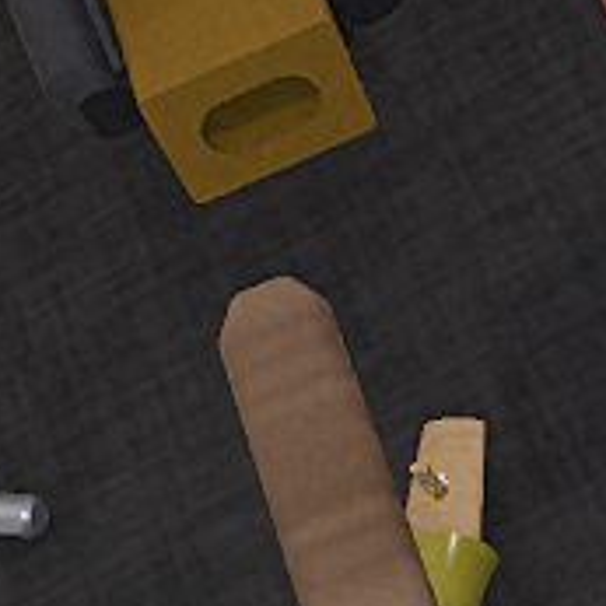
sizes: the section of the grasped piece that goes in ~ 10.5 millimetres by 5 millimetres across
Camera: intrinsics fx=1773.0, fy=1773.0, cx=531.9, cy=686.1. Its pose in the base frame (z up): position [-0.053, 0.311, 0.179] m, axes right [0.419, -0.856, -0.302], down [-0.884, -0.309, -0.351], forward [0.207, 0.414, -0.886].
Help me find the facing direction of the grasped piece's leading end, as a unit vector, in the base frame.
[0.69, 0.72, -0.04]
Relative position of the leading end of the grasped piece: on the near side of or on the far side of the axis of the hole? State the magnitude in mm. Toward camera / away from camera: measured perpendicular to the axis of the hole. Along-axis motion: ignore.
near side, 3.4 mm
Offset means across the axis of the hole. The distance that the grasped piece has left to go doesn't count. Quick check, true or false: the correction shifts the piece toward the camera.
False
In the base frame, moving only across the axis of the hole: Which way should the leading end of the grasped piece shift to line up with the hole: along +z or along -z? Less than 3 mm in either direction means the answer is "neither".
-z
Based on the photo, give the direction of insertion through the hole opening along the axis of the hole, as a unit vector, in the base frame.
[0.69, 0.72, -0.04]
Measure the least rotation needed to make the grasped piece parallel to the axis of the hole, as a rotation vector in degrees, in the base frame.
[0, 0, 0]
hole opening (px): (261, 115)
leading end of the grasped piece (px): (264, 295)
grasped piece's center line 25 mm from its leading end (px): (338, 515)
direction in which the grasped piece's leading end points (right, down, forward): [-0.31, -0.82, 0.48]
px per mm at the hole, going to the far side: 8.1
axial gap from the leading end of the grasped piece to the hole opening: 25.2 mm
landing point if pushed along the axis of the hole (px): (200, 105)
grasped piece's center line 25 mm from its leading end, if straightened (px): (338, 515)
